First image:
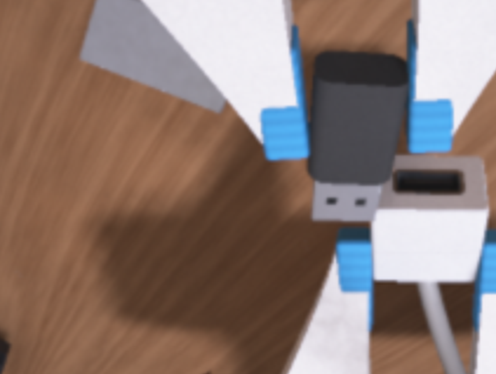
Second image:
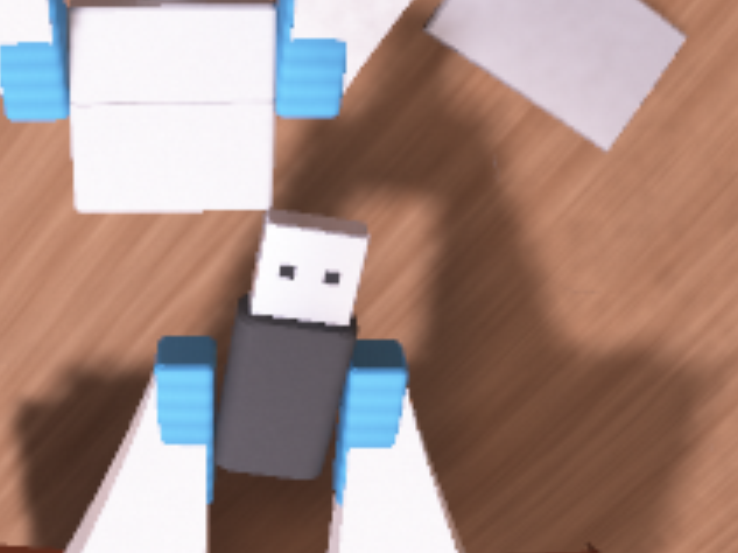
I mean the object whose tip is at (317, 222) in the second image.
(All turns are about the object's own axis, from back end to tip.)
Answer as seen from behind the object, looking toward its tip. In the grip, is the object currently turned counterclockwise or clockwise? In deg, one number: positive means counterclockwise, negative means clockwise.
0.0
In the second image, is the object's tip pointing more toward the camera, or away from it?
toward
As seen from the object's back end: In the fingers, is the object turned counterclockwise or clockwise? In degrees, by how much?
0.0 degrees
